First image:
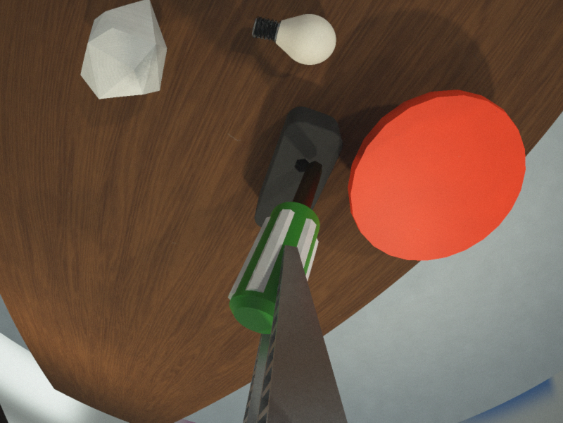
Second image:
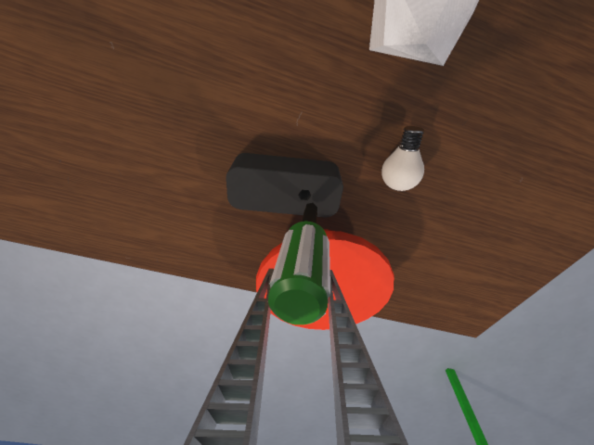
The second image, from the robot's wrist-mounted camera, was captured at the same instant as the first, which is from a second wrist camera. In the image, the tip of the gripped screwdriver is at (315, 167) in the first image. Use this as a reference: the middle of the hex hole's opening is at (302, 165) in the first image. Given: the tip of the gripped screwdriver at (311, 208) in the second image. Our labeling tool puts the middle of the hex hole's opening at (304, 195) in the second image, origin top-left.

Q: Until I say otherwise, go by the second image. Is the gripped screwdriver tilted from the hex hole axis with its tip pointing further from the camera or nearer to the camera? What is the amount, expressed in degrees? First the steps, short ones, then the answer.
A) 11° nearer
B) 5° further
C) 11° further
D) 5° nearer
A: Tip at (311, 208)
50 mm back along its center line: (306, 239)
If it were straight, that would be at (313, 253)
The difference has a component of 12.7 px nearer to the camera
At about 1.29 px/mm, that's 12.7 / 1.29 = 9.8 mm
Its rear end leans asin(9.8 / 50) = 11° that way, so its tip points further from the camera
=> C

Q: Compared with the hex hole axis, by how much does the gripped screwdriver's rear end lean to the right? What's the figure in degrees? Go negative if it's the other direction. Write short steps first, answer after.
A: Tip at (311, 208)
50 mm back along its center line: (306, 239)
If it were straight, that would be at (313, 253)
The difference has a component of 6.2 px to the left
At about 1.71 px/mm, that's 6.2 / 1.71 = 3.6 mm
Its rear end leans asin(3.6 / 50) = 4° that way, so its tip points to the right
=> -4

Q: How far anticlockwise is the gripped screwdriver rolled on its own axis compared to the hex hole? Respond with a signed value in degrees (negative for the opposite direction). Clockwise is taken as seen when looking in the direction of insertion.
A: 21

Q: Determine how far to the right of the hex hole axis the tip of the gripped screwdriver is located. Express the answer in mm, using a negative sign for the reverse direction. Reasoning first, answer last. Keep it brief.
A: Tip at (311, 208), hex hole at (304, 195)
Gap along the axis ≈ 7.2 mm
Pushed straight in, it lands at (311, 203)
Its miss has a component of 5.9 px to the right
Scale that way ≈ 1.3 px/mm
Offset = 5.9 / 1.3 = 4.5 mm
=> 4.5

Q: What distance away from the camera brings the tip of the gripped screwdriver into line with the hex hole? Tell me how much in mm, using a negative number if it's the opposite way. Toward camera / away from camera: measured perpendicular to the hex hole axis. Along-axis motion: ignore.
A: -7.1

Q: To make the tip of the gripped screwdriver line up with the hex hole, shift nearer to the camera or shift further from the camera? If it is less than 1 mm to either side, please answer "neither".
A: nearer
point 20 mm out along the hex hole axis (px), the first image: (301, 182)
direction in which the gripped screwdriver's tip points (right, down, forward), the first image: [0.28, -0.62, 0.73]
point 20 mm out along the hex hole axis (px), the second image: (305, 209)
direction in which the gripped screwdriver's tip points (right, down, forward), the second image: [0.10, -0.41, 0.90]
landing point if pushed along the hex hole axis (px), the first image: (315, 161)
